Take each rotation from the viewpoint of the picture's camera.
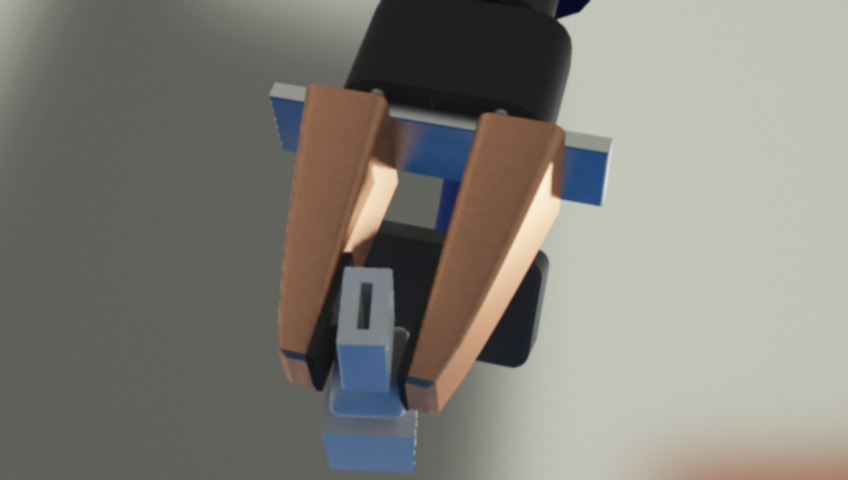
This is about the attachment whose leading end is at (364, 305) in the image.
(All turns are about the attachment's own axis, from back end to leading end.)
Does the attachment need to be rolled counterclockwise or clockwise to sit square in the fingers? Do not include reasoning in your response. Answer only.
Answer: clockwise
